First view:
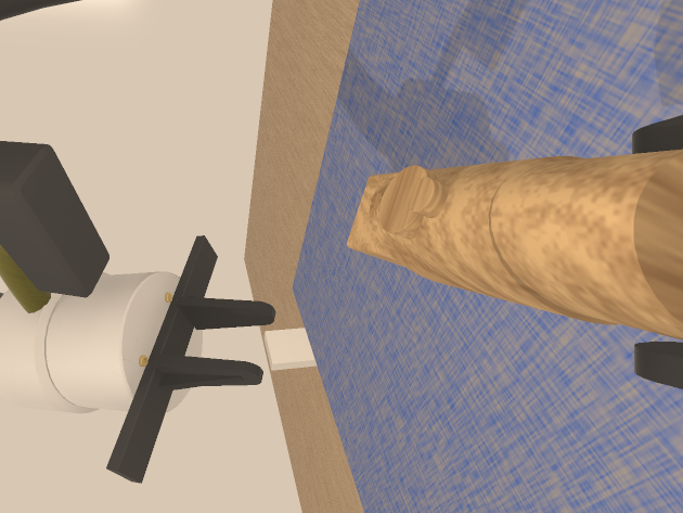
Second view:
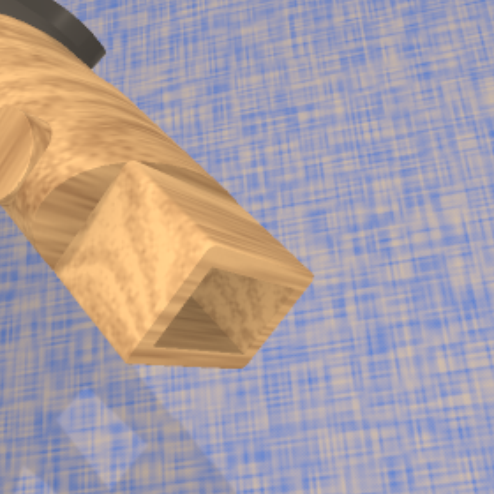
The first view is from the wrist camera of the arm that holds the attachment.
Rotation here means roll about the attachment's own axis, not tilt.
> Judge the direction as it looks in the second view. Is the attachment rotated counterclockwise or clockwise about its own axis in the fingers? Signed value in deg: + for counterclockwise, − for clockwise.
17
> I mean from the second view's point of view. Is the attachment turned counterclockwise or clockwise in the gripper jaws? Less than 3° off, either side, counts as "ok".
counterclockwise
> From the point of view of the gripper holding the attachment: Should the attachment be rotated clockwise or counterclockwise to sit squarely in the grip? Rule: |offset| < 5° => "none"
counterclockwise
